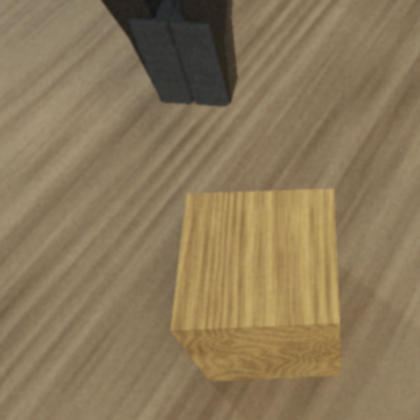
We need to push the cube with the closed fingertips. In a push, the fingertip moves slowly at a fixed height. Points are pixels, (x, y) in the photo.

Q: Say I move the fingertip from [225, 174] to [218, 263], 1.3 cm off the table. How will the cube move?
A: It slides, and turns counterclockwise by about 10° (seen from above).
